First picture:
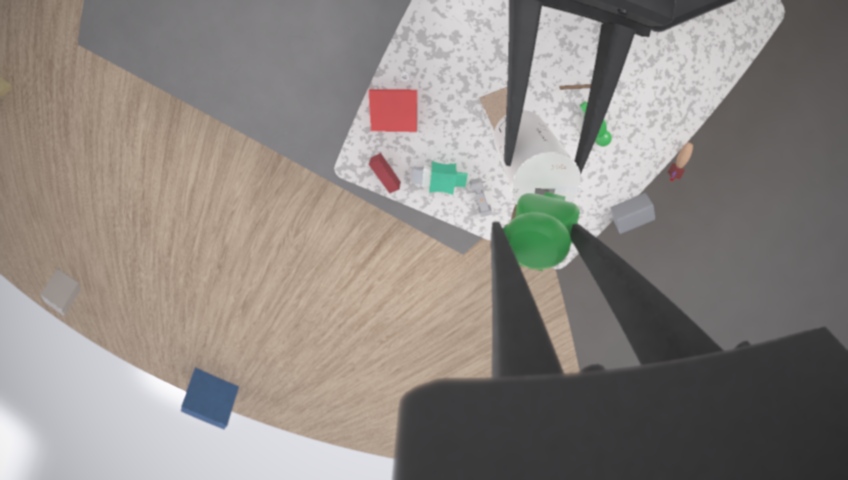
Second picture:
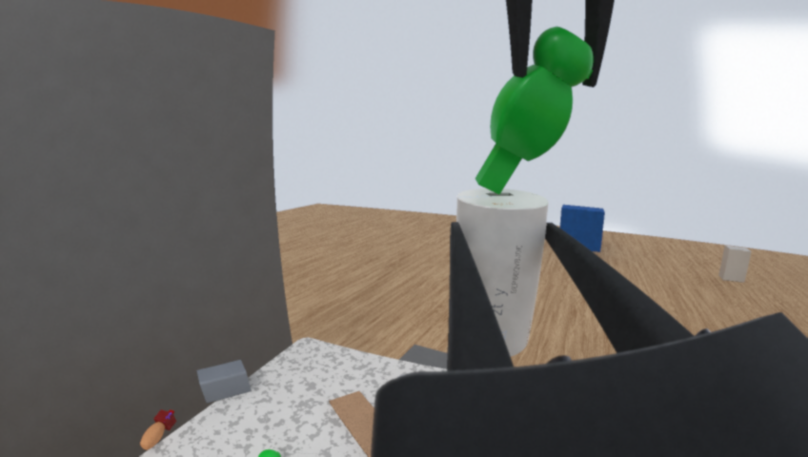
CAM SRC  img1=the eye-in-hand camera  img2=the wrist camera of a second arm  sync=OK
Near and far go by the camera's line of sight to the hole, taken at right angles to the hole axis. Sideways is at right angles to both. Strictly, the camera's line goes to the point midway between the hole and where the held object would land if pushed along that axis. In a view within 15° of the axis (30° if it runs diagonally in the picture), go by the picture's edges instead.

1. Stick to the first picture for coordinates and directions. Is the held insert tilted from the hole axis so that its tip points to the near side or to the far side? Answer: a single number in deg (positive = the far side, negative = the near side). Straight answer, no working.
27
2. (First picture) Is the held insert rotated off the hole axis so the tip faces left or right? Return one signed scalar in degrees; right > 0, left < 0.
12
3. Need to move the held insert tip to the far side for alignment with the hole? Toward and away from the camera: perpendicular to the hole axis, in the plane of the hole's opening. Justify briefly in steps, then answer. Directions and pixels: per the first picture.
The first picture: tip at (554, 199), hole at (544, 193)
The second picture: tip at (487, 186), hole at (499, 194)
Let g be the gap along the axis, d the offset away from the first picture's camera, and s the offset to the right in the first picture
s ≈ 3.8 mm
In the first picture it looks 5.1 mm out along the axis: 0.57 g + 0.82 d - 0.01 s = 5.1
In the second picture it looks 2.9 mm out along the axis: 0.98 g + 0.11 d - 0.17 s = 2.9
Solving: g = 3.2 mm, d = 4.1 mm
Answer: No
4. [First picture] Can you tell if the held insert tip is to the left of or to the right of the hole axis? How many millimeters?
Right, 3.8 mm
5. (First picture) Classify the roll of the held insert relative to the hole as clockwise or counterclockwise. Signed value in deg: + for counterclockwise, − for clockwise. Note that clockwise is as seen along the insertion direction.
-2
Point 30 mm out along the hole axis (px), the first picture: (559, 227)
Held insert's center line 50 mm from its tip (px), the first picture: (542, 229)
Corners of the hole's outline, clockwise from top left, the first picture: (535, 188), (555, 188), (553, 199), (533, 198)
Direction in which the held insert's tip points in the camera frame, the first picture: [0.44, -0.34, 0.83]
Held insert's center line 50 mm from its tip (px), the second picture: (547, 84)
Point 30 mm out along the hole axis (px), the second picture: (502, 123)
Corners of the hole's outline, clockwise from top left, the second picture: (484, 193), (508, 192), (514, 195), (490, 196)
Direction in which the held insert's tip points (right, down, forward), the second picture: [-0.42, 0.78, 0.46]
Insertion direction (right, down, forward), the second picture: [0.02, 0.95, 0.31]
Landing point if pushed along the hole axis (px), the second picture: (486, 193)
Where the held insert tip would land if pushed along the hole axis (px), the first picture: (553, 196)
